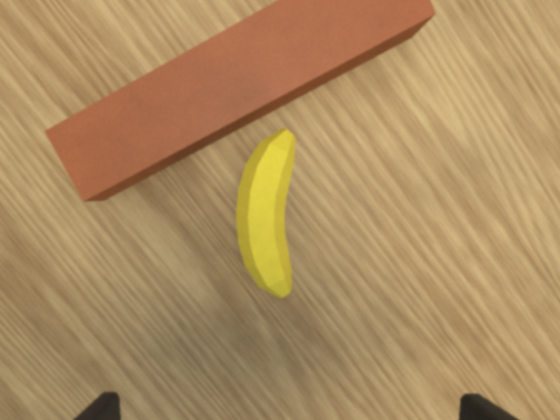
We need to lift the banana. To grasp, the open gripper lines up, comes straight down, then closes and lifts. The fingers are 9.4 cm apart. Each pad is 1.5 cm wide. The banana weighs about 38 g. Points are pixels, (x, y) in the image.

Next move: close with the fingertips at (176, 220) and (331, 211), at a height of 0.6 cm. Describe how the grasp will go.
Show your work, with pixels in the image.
Way in: clear.
The fingers overlap it by 1.8 cm from their tips.
Width at the pads: 2.8 cm
Once gripped, the pads press on it head-on.
Weight: about 38 g
Center of mass: (266, 216), 0.4 cm horizontally from the middle of where it's gripped
The pads can hold that.
Answer: It's held firmly, and lifts cleanly.
